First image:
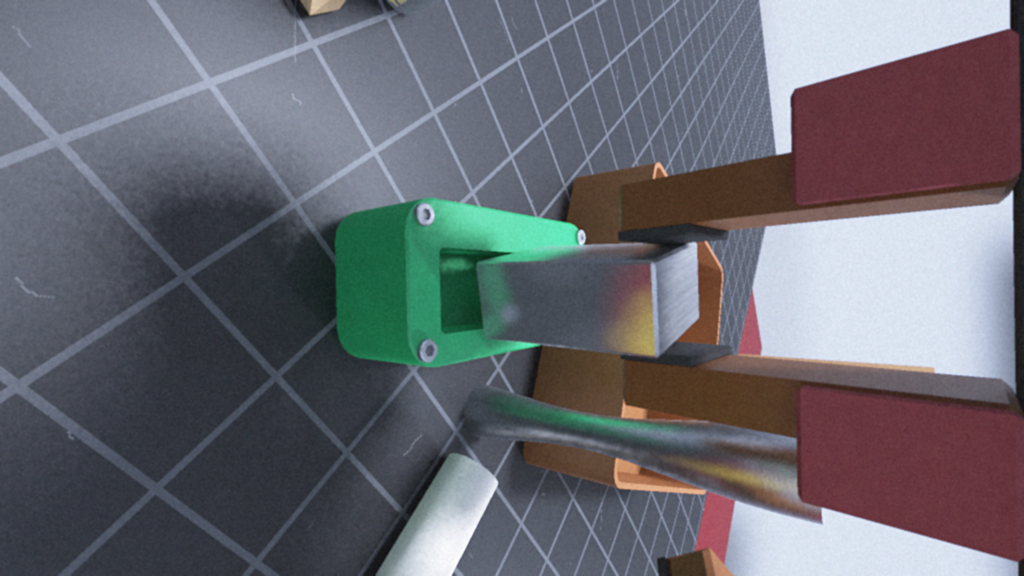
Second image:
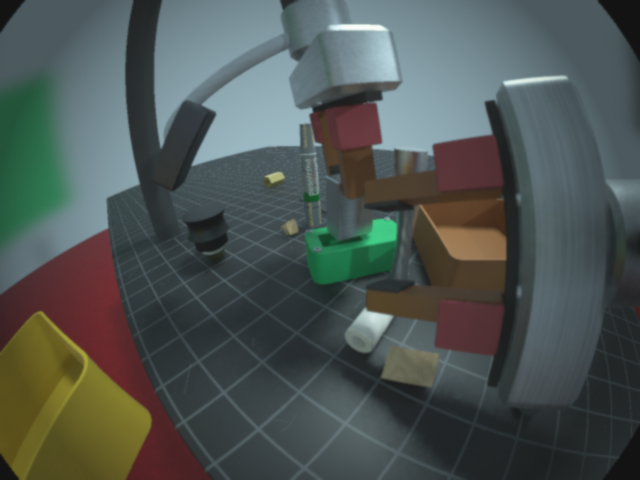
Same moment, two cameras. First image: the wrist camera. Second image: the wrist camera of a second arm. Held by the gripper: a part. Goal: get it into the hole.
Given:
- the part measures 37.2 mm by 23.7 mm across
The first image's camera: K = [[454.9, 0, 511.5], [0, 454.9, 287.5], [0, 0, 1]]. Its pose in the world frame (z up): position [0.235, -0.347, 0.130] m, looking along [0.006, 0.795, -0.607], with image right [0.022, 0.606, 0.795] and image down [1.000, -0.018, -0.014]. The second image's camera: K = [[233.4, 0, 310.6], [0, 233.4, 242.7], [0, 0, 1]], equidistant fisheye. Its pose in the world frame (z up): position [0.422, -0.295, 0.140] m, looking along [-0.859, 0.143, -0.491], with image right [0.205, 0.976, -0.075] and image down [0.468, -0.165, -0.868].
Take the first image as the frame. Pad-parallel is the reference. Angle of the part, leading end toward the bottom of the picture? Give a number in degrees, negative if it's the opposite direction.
-2
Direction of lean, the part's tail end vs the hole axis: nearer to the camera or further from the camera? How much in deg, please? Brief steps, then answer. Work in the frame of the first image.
If it were straight, the part would be seen about 53° from end-on
It's seen about 54° from end-on
Its tail end leans 54 - 53 = 1° further from the camera, so its leading end points nearer to the camera
Answer: further, 1°
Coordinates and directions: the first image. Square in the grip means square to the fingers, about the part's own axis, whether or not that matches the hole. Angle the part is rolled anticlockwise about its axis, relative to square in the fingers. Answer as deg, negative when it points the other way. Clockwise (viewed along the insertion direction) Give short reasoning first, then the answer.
Across its leading end, its midline runs from [511, 255] to [517, 321]
Square in the fingers, that would run from [514, 255] to [514, 322]
So it's rolled about 11° anticlockwise
Answer: 11
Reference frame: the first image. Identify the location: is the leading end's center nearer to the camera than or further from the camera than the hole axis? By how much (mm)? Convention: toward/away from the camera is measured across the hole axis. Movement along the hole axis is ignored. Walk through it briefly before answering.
The first image: leading end at [514, 288], hole at [484, 289]
The second image: leading end at [349, 231], hole at [339, 237]
Let g be the gap along the axis, d the offset away from the first image's camera, and s the offset downward in the first image
s ≈ 0.0 mm
In the first image it looks 10.1 mm out along the axis: 0.76 g + 0.65 d = 10.1
In the second image it looks 9.4 mm across the axis (right is positive): 0.96 d + 0.29 s = 9.4
Solving: g = 4.9 mm, d = 9.8 mm
Answer: further, 9.8 mm
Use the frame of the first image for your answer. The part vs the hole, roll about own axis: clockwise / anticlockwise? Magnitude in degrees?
anticlockwise, 11°
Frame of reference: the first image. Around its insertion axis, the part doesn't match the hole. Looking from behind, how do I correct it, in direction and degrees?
Clockwise by 11°
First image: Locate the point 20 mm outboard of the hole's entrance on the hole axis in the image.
[535, 288]
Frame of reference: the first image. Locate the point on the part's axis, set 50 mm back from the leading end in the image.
[666, 293]
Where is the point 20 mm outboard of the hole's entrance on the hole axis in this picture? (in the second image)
[339, 218]
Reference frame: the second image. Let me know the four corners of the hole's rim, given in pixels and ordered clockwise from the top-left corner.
[316, 235], [353, 229], [363, 240], [323, 247]
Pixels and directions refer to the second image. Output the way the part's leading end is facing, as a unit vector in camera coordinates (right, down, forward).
[0.05, 0.85, 0.52]
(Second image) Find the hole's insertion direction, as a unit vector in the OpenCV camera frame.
[0.07, 0.87, 0.49]
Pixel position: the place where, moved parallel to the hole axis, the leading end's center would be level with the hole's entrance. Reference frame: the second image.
[349, 236]
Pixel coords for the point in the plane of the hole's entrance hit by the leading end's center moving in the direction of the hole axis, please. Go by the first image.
[503, 289]
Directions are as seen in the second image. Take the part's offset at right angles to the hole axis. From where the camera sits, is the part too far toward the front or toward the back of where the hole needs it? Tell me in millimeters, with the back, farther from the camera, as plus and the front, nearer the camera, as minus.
+3.1 mm
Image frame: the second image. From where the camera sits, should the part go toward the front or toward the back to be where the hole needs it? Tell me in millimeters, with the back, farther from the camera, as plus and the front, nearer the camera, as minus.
-3.1 mm
